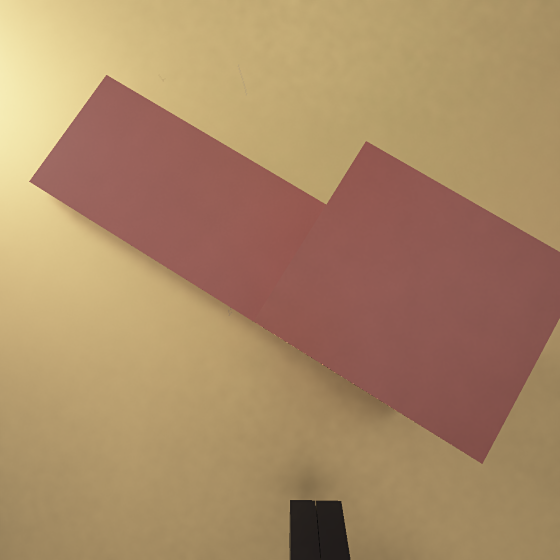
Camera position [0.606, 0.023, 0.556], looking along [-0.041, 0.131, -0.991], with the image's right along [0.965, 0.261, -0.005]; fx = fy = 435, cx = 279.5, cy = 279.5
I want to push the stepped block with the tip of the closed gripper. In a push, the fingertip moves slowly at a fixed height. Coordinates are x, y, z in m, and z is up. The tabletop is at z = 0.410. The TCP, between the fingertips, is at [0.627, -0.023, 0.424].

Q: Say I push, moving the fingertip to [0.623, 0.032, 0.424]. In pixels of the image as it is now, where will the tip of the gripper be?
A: [347, 324]

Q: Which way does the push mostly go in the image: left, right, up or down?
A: up

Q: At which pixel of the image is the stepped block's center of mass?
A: [329, 276]

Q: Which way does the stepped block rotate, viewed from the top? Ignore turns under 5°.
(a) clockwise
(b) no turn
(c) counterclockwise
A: c
